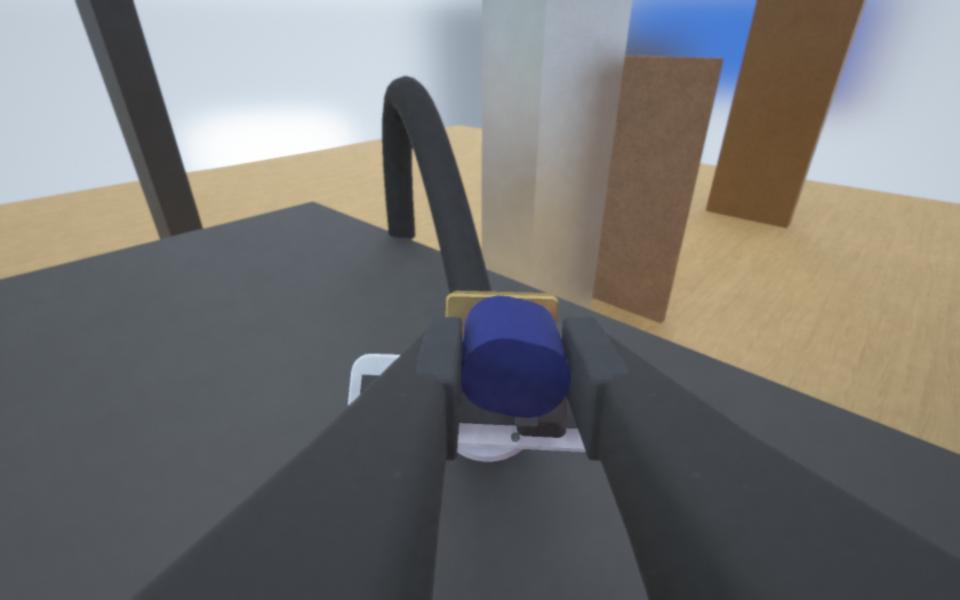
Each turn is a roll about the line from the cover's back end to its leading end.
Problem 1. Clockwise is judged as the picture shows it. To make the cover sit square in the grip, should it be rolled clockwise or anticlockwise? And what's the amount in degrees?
anticlockwise, 15°
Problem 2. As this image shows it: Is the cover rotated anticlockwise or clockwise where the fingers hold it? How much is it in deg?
clockwise, 15°
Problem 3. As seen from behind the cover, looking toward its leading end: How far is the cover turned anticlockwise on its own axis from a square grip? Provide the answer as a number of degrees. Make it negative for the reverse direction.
-15
